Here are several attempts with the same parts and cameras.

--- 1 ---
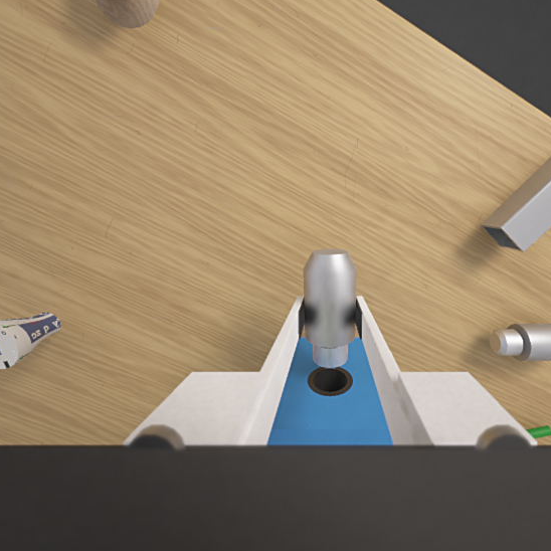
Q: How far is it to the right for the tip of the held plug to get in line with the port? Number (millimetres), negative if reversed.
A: 0.0

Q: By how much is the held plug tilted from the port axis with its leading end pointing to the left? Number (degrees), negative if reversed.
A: 0

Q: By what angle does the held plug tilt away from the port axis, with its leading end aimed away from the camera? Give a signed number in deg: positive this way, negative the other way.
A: 0

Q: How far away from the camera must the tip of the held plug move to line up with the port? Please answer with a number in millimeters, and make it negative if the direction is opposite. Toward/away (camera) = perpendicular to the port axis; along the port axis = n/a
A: 0.0
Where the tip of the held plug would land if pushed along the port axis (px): (330, 379)
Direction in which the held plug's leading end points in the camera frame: [0.00, 0.97, 0.25]
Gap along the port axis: 9.7 mm

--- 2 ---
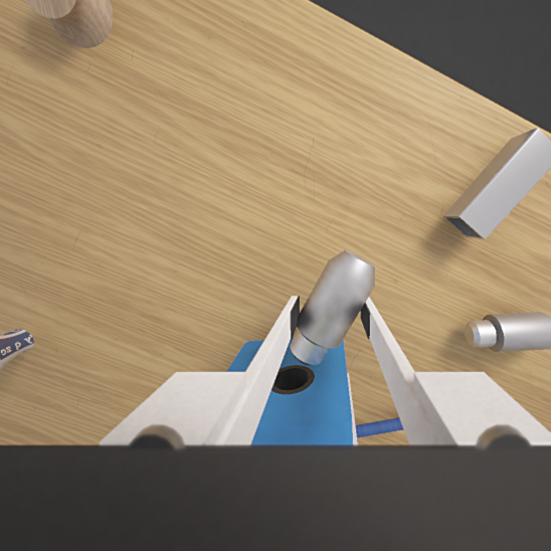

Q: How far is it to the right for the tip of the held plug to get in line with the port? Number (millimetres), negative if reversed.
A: -6.5

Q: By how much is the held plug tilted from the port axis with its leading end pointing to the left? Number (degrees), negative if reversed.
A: +31
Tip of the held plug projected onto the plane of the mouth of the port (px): (305, 377)
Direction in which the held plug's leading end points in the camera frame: [-0.48, 0.86, 0.19]
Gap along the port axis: 10.6 mm

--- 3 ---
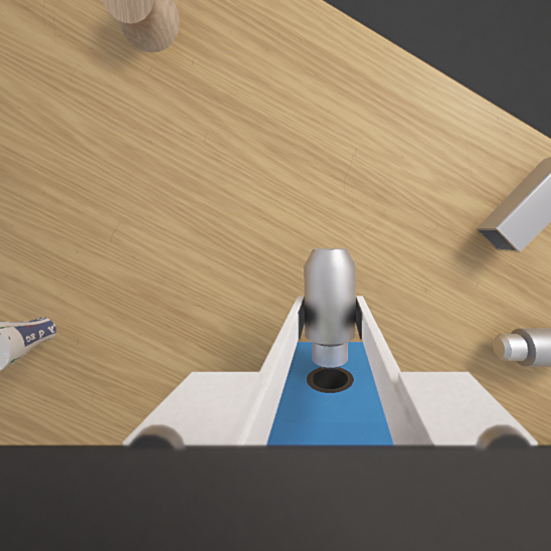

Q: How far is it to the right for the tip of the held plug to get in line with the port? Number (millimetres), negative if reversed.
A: 0.0

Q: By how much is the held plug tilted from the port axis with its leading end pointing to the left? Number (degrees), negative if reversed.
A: 0

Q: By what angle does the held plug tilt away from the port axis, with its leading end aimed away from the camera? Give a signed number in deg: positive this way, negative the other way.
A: 0

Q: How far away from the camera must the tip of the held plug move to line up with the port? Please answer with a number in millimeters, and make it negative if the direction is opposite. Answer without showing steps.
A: 0.0
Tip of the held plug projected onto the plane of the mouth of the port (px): (330, 378)
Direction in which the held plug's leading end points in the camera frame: [0.00, 0.99, 0.14]
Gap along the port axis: 7.4 mm

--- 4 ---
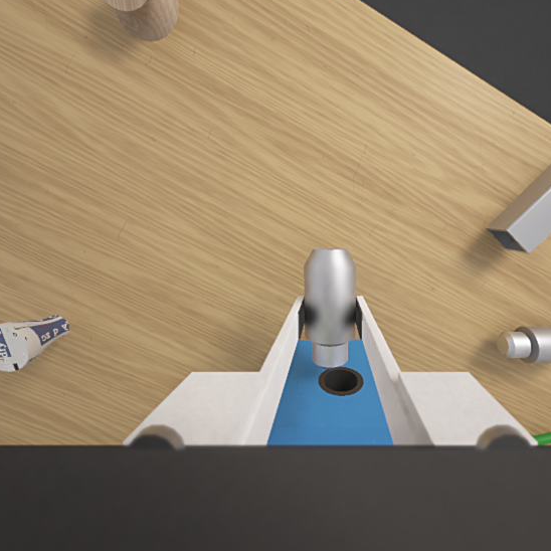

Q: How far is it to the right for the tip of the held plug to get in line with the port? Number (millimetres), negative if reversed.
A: +5.0

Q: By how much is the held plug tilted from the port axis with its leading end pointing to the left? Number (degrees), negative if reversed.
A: 0

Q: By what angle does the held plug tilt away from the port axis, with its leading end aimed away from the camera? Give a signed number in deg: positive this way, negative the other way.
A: -4

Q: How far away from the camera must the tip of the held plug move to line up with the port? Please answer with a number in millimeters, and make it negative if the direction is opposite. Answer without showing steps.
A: +3.2
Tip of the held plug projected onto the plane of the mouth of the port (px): (330, 384)
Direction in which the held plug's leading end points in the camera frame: [0.00, 0.99, 0.14]
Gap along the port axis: 10.9 mm

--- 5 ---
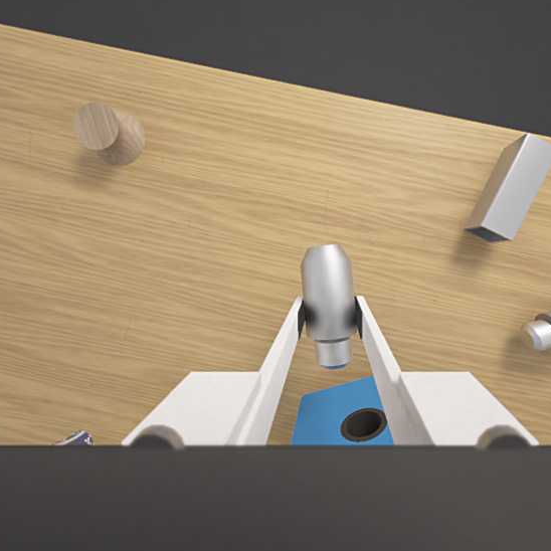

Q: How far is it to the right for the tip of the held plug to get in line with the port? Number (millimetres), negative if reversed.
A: +4.7

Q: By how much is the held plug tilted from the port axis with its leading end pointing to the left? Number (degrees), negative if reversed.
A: +11

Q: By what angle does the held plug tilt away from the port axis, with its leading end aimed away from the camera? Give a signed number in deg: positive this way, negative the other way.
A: -1

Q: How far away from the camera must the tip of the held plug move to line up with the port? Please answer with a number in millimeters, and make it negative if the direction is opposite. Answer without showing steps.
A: -0.7
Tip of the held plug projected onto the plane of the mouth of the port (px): (353, 425)
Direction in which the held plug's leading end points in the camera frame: [0.09, 1.00, 0.00]
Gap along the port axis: 28.9 mm

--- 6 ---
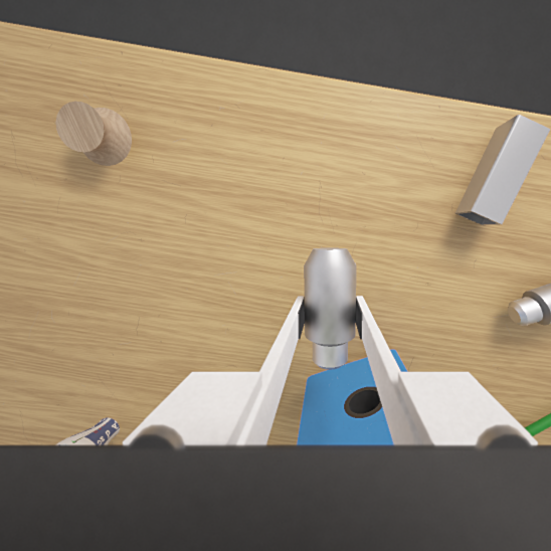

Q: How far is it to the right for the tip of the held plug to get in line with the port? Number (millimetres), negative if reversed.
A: +9.0

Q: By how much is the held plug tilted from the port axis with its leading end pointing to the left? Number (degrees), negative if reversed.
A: +19

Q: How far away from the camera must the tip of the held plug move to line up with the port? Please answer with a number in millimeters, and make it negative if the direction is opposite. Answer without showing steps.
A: +5.6
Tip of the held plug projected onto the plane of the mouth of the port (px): (349, 416)
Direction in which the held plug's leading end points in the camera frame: [0.00, 0.99, 0.14]
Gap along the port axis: 28.0 mm

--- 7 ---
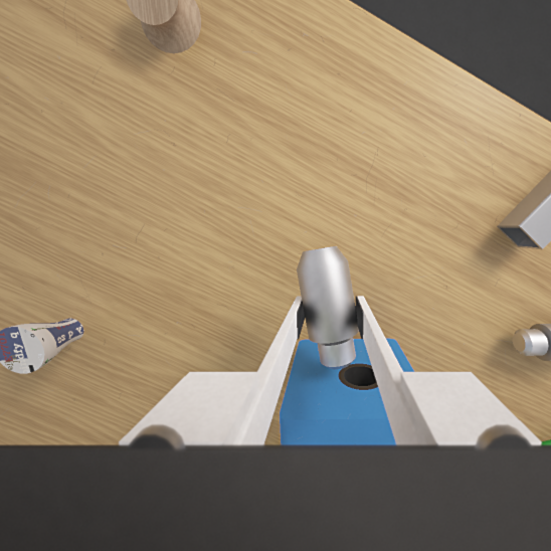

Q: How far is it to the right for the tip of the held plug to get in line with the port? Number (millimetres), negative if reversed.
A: +10.1

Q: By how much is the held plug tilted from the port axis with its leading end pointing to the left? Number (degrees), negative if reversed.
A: -9

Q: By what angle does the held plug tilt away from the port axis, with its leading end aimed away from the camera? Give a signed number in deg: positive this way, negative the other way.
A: -4

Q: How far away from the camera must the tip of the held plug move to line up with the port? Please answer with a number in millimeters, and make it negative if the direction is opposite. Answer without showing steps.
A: +5.1
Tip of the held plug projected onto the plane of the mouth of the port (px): (339, 381)
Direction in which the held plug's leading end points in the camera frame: [0.16, 0.98, 0.09]
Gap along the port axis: 8.9 mm

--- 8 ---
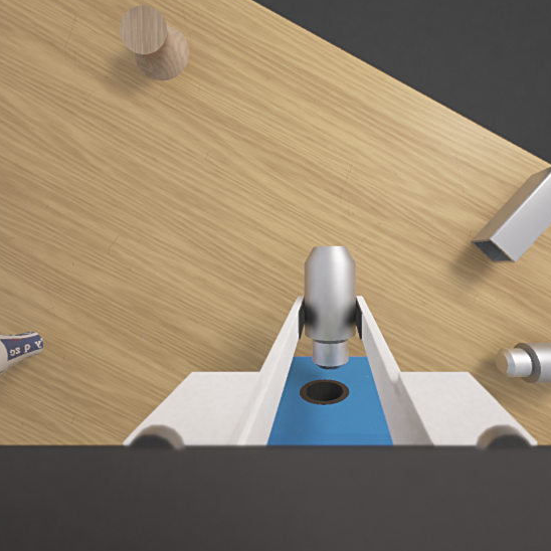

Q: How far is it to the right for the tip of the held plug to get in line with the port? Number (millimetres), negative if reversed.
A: -2.4

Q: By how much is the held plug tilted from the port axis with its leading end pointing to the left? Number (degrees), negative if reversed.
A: 0

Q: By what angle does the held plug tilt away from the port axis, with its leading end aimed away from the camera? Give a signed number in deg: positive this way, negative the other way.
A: 0

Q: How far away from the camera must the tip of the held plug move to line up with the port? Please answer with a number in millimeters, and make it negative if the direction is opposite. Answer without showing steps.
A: -2.8
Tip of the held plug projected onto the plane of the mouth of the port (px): (330, 387)
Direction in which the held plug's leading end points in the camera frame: [0.00, 1.00, 0.04]
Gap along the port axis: 10.5 mm
